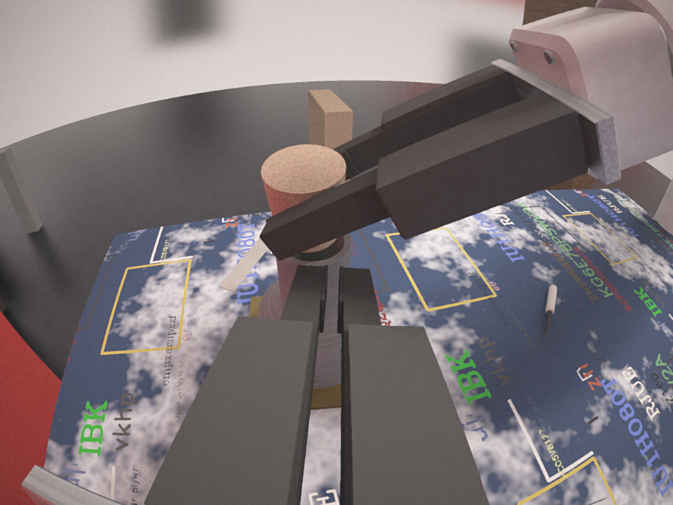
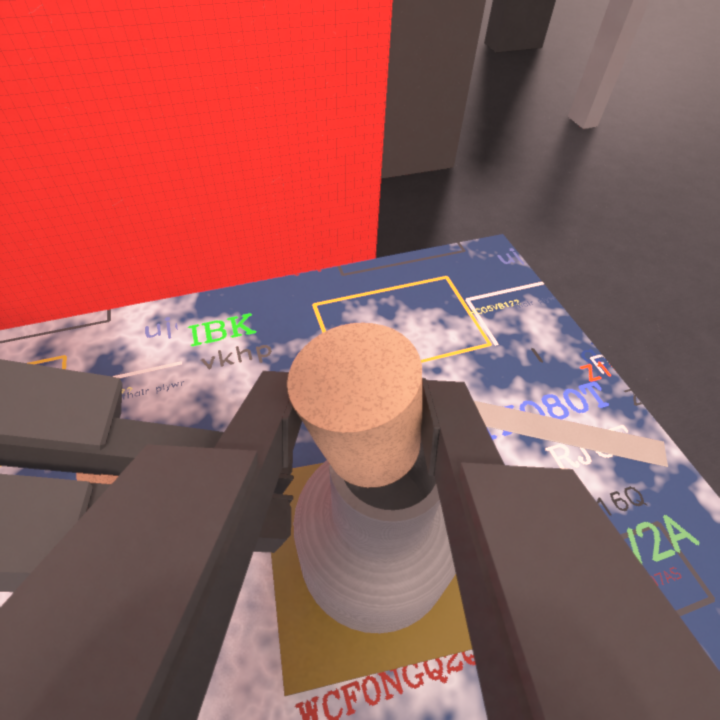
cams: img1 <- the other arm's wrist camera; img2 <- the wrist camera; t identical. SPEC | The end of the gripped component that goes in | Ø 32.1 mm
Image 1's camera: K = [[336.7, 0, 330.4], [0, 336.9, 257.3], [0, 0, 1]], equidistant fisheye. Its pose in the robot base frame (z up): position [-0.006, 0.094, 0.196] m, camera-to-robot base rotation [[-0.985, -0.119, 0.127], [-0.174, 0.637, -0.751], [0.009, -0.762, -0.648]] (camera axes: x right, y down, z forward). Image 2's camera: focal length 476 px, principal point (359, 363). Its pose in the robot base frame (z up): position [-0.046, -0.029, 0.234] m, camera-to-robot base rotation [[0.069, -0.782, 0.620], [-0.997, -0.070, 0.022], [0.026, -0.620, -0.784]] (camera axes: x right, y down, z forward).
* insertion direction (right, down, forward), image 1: [-0.01, 0.76, 0.65]
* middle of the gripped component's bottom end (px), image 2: (372, 442)
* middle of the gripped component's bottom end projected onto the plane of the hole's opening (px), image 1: (309, 247)
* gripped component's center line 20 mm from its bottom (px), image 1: (305, 197)
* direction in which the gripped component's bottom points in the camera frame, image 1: [0.01, 0.63, 0.77]
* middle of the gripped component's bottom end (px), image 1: (308, 229)
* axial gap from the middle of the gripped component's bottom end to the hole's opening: 11 mm

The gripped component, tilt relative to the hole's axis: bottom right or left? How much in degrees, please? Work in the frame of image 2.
10 degrees right
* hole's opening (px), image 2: (389, 461)
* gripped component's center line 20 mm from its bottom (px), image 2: (363, 407)
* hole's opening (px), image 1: (312, 240)
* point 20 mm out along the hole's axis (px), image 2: (394, 430)
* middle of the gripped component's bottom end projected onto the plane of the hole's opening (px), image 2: (371, 459)
